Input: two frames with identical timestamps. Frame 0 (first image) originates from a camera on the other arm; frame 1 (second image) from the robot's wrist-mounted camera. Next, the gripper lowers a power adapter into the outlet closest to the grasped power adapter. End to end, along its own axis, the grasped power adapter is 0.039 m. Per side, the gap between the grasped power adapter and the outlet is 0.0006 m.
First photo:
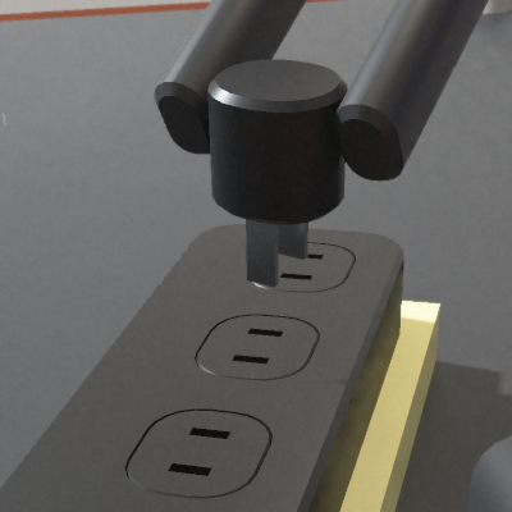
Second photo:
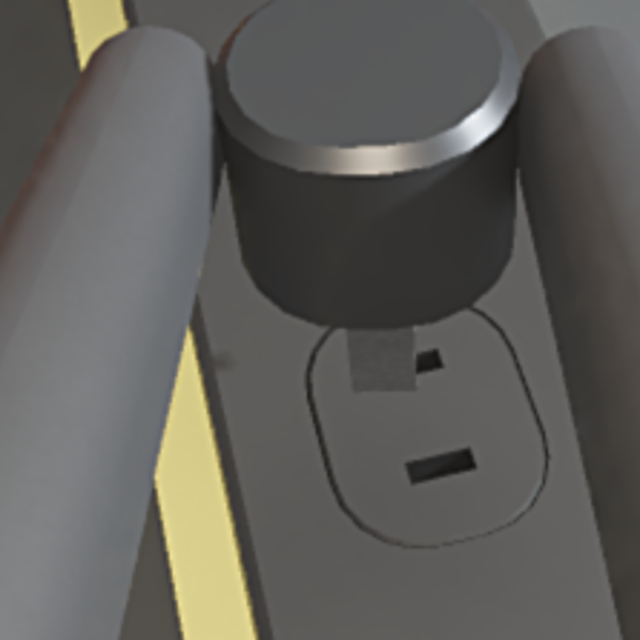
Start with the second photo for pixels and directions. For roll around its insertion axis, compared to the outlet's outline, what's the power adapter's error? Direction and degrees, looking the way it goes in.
Clockwise 15°

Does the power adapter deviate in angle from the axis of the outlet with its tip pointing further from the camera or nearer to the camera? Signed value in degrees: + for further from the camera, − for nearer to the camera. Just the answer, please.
-4

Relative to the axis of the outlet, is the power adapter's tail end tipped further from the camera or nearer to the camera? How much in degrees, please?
further, 4°

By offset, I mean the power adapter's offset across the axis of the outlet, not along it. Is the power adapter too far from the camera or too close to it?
Too close to the camera, by 0.8 mm.

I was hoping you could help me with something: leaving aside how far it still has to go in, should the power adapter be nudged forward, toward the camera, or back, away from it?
back

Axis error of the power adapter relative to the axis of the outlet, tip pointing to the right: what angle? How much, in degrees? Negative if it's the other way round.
3

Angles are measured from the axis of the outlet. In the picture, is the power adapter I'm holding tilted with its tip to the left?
No
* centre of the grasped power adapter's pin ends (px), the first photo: [277, 269]
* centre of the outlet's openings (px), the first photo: [258, 345]
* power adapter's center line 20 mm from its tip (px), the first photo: [277, 176]
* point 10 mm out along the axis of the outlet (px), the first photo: [257, 302]
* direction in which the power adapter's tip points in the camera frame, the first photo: [0.04, 0.78, 0.62]
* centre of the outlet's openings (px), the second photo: [424, 414]
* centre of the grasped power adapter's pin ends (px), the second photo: [384, 333]
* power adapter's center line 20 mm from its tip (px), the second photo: [375, 205]
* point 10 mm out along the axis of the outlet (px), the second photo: [427, 368]
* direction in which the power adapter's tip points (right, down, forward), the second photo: [0.05, 0.71, 0.70]
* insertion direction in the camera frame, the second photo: [0.00, 0.66, 0.75]
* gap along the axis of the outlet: 0.0180 m
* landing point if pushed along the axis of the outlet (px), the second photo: [383, 419]
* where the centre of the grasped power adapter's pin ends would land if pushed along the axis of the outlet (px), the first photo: [278, 348]

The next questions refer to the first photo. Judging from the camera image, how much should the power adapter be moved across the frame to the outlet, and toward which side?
4.3 mm toward the left

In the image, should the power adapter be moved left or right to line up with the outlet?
Left
